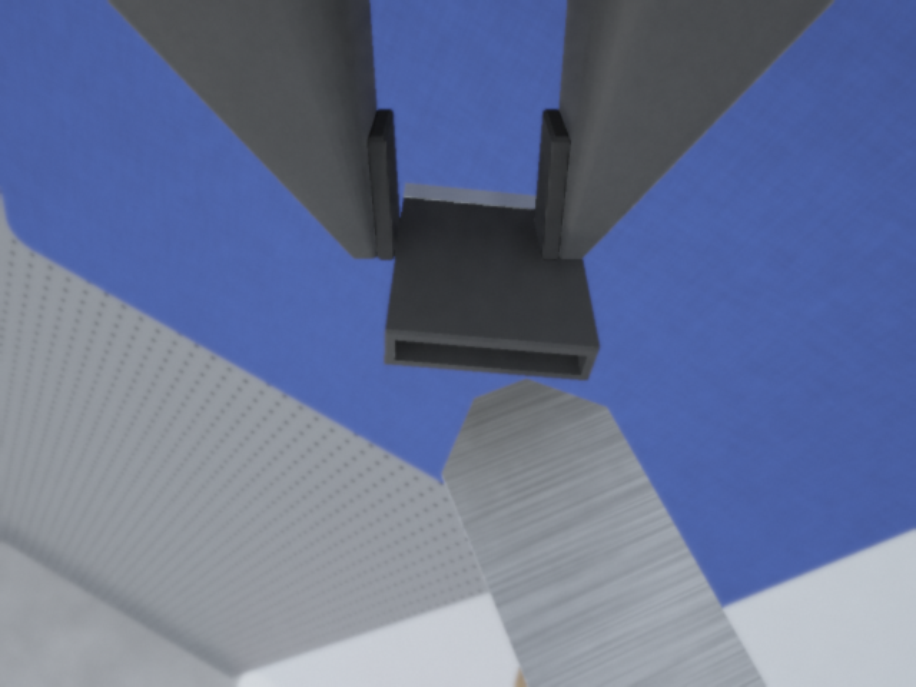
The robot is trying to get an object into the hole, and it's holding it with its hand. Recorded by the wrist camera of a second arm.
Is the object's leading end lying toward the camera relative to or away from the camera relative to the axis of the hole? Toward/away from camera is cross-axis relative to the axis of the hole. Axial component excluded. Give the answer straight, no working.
Away

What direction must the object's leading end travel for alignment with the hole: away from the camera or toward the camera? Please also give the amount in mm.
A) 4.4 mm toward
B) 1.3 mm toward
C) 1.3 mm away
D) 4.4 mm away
A

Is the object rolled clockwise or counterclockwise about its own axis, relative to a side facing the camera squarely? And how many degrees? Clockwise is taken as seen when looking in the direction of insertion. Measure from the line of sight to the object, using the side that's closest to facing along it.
Clockwise, 13 degrees

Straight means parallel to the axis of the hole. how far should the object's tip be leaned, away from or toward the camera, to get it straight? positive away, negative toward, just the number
+16°

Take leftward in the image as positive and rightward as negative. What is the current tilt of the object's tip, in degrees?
22°

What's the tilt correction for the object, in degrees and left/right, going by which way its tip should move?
22° right

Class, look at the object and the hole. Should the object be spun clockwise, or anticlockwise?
clockwise

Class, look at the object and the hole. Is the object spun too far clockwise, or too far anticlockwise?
anticlockwise
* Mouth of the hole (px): (490, 358)
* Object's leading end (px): (500, 389)
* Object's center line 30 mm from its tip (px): (609, 613)
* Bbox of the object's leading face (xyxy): [473, 378, 526, 401]
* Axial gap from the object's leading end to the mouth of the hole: 1.6 mm
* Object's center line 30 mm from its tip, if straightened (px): (509, 616)
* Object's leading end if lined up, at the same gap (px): (490, 367)
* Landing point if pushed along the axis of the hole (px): (499, 380)
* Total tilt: 27 degrees
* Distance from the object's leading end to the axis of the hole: 4.5 mm
